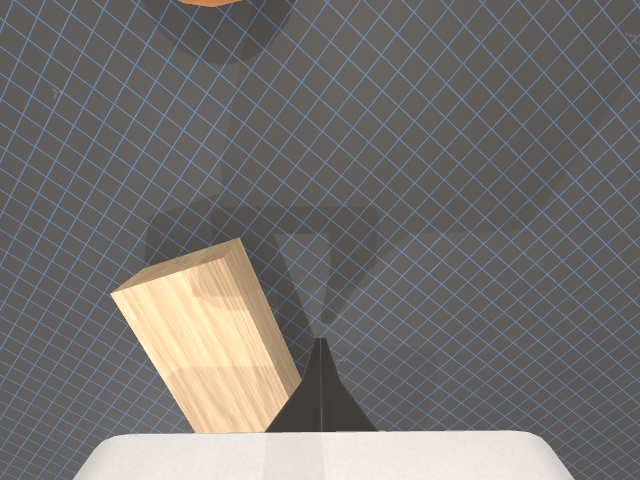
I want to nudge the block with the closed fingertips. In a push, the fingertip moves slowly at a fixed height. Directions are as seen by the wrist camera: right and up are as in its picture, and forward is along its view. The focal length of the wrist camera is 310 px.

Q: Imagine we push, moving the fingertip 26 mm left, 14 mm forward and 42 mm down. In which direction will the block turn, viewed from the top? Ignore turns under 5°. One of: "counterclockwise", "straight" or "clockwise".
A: clockwise

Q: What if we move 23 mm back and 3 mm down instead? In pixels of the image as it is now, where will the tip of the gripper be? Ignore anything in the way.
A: [320, 367]

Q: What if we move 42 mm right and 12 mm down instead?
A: [406, 366]
